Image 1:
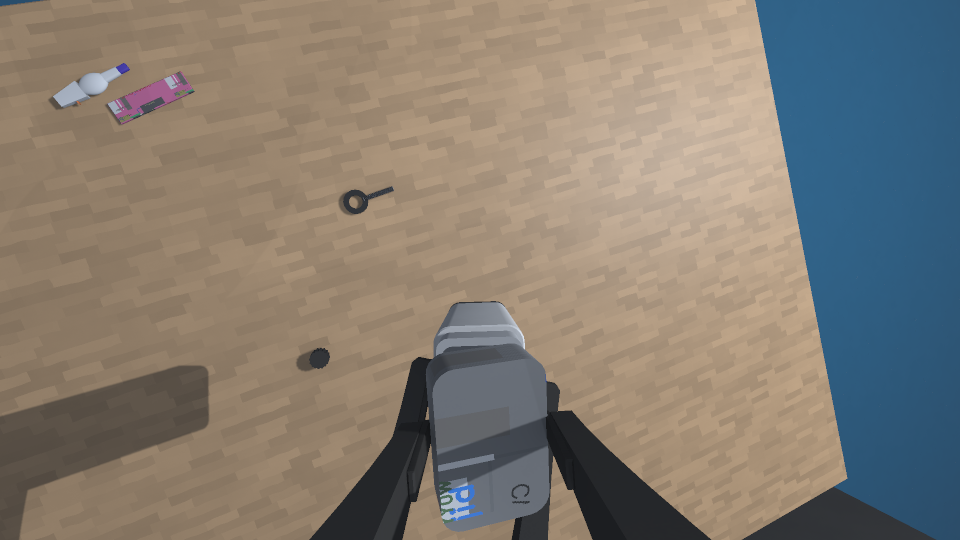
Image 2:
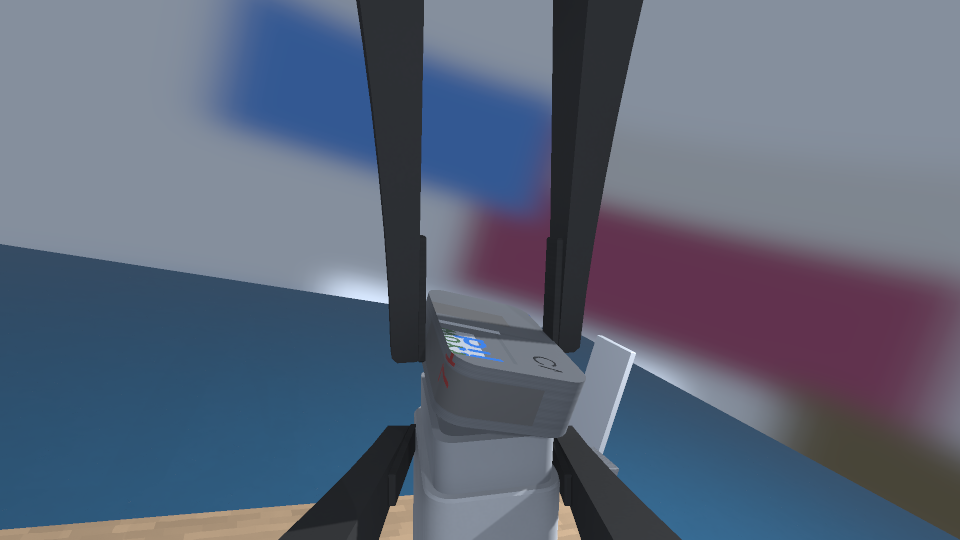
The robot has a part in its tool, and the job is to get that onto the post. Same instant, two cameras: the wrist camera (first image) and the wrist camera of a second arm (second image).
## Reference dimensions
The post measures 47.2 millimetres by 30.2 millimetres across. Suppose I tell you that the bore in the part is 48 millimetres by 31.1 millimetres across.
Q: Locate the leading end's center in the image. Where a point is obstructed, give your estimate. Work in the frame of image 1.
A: (481, 421)
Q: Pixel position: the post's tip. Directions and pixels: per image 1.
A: (480, 404)
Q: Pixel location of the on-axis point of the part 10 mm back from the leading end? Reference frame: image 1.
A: (489, 437)
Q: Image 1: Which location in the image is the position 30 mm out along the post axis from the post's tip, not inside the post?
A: (482, 442)
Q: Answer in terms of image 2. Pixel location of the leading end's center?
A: (481, 376)
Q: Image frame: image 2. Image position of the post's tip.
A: (478, 396)
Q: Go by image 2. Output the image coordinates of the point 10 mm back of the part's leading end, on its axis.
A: (491, 344)
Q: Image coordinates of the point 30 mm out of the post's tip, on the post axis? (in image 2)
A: (481, 294)
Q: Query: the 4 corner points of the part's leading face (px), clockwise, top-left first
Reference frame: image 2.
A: (414, 328), (509, 347), (574, 441), (434, 424)
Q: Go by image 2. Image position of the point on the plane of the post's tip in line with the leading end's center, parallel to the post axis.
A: (480, 401)
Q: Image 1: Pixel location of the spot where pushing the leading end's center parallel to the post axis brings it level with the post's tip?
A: (481, 413)
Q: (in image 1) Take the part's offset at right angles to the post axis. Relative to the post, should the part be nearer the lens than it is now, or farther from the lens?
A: Nearer
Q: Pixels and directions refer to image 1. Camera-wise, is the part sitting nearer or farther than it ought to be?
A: farther
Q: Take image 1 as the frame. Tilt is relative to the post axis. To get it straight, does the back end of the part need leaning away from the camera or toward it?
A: Toward the camera
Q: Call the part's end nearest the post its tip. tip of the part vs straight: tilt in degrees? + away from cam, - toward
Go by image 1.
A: -8°
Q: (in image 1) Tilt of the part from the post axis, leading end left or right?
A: left
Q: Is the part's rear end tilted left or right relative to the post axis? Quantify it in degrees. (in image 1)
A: 14° right
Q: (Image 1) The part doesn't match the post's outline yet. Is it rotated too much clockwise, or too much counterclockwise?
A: It's rotated too much counterclockwise.
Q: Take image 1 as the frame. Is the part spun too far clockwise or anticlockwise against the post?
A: anticlockwise
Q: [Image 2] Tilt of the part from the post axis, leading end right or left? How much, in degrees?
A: 15° left
